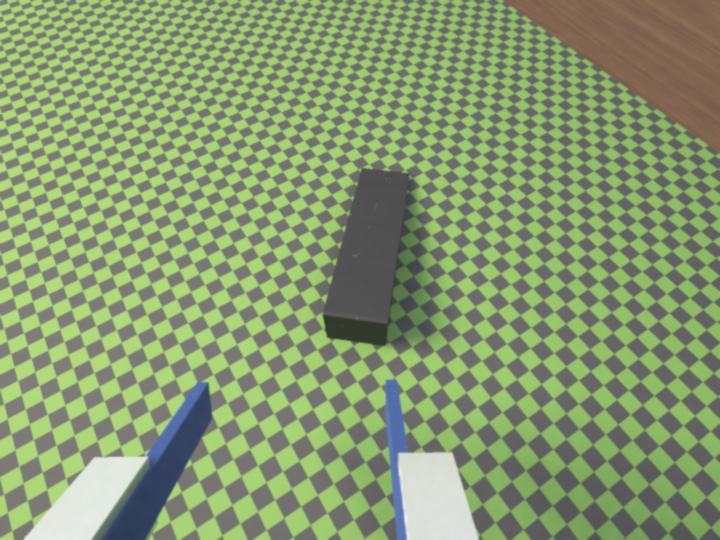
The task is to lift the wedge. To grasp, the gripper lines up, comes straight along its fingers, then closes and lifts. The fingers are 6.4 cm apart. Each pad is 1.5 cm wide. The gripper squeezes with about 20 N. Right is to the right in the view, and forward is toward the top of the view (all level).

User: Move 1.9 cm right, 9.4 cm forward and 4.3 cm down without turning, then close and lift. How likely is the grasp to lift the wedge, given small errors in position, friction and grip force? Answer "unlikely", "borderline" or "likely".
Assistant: likely

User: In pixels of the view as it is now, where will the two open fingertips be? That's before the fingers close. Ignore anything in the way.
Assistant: (295, 248) and (411, 246)

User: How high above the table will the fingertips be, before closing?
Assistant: 1.4 cm
